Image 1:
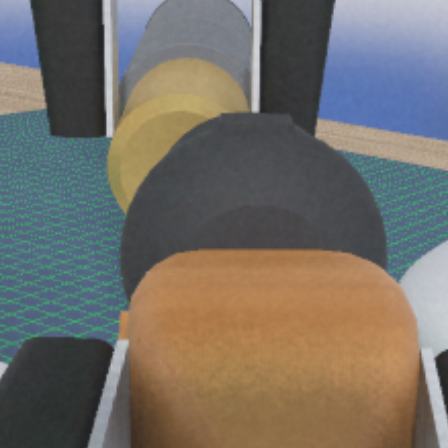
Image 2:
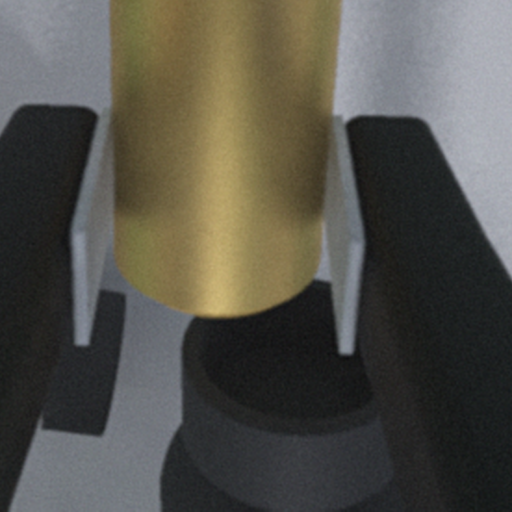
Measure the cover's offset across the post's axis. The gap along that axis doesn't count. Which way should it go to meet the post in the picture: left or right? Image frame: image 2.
Left
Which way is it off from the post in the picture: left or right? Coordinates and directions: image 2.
Right
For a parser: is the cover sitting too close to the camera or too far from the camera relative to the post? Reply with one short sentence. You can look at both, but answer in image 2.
It is too far from the camera.
